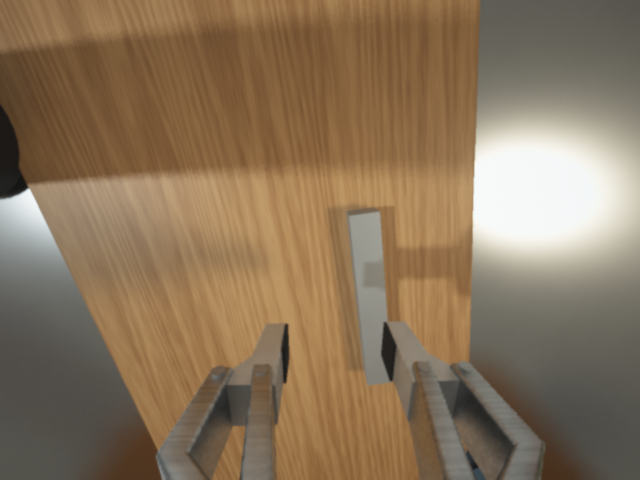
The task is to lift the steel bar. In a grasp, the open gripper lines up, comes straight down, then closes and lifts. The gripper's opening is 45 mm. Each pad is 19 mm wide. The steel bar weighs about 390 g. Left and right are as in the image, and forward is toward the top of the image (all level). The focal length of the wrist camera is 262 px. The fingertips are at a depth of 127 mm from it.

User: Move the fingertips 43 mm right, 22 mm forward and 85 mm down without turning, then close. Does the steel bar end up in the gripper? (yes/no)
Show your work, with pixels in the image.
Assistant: Open fingertips: [354, 240] and [412, 240]
Their height above the table: -3 mm
Way in: a finger hits the steel bar at [356, 261].
Answer: no
